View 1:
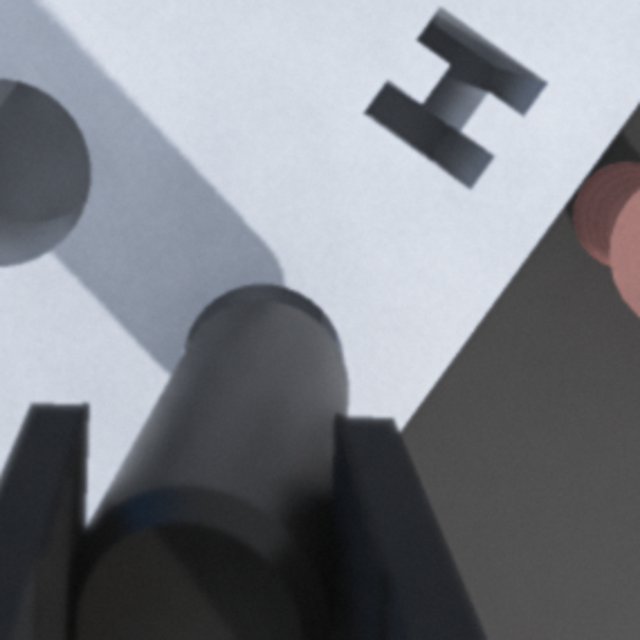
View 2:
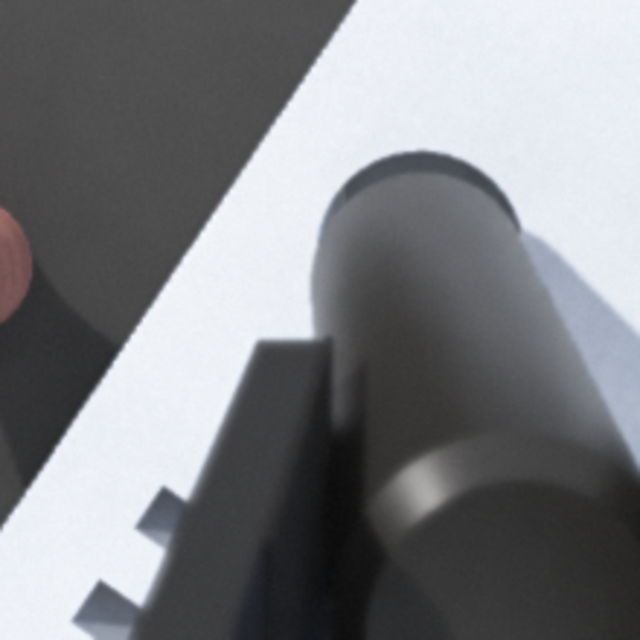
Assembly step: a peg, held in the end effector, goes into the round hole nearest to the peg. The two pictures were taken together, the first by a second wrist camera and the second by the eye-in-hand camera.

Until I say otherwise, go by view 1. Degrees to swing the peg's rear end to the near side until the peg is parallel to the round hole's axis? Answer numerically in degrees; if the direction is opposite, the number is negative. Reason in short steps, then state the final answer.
Tip at [265, 380]
50 mm back along its center line: [213, 553]
If it were straight, that would be at [291, 567]
The difference has a component of 20.8 px to the near side
At about 11.48 px/mm, that's 20.8 / 11.48 = 1.8 mm
Its rear end leans asin(1.8 / 50) = 2° that way, so its tip points to the far side
Answer: -2
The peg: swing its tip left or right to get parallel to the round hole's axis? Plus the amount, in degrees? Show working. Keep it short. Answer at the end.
Tip at [265, 380]
50 mm back along its center line: [213, 553]
If it were straight, that would be at [291, 567]
The difference has a component of 75.4 px left
At about 11.5 px/mm, that's 75.4 / 11.5 = 6.6 mm
Its rear end leans asin(6.6 / 50) = 8° that way, so its tip points right
Answer: left, 8 degrees
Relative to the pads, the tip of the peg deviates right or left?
right
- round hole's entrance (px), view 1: [263, 364]
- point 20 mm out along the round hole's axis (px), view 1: [270, 418]
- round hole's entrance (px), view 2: [420, 254]
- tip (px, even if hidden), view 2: [417, 274]
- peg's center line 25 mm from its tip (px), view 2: [444, 370]
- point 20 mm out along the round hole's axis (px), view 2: [410, 319]
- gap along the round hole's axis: 6.6 mm
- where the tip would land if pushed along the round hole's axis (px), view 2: [420, 255]
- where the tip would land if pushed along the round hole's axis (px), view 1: [263, 364]
